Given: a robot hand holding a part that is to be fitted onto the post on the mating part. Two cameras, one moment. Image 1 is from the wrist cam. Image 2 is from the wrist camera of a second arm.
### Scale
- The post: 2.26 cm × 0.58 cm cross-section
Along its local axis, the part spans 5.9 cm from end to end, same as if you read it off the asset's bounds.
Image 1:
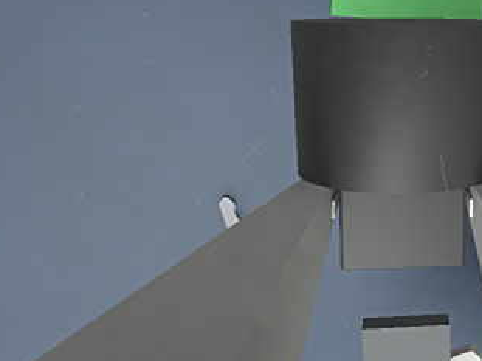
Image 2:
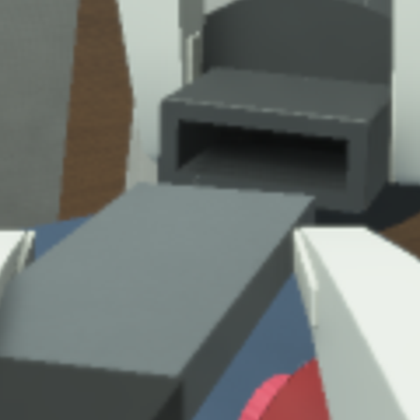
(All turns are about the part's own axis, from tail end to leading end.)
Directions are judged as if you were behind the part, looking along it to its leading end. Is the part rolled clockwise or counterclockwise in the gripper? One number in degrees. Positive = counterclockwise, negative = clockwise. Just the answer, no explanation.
+2
